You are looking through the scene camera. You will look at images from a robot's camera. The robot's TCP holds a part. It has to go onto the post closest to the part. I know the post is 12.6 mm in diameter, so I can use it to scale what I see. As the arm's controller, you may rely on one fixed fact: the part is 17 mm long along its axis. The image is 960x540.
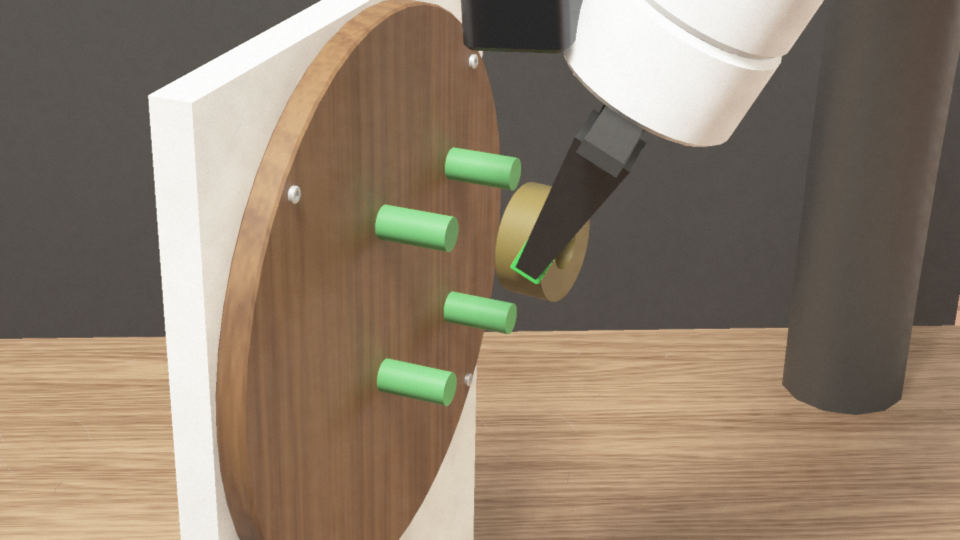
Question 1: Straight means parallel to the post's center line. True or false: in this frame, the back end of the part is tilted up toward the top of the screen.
False

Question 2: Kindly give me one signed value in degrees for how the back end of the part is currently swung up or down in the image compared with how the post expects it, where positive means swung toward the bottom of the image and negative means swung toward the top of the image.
+3°

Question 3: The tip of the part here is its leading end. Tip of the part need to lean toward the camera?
Yes

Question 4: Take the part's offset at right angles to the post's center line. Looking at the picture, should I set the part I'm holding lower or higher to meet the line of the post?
lower

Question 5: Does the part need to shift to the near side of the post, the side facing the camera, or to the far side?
far

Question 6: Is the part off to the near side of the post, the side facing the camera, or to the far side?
near
